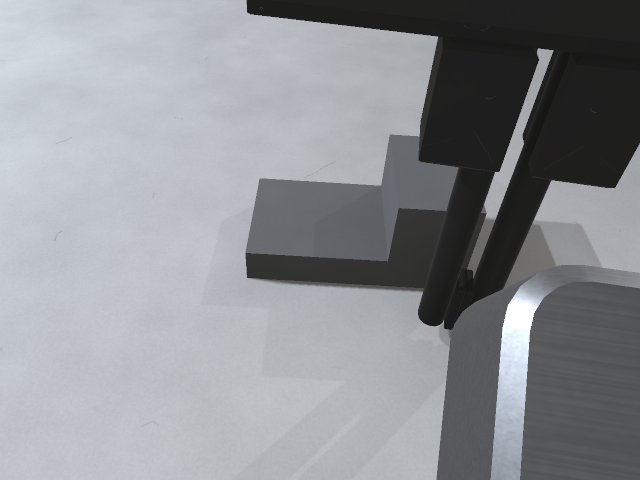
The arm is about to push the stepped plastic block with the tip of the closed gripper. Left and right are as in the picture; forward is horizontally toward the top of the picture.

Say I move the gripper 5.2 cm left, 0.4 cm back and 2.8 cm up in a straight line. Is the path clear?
Yes.
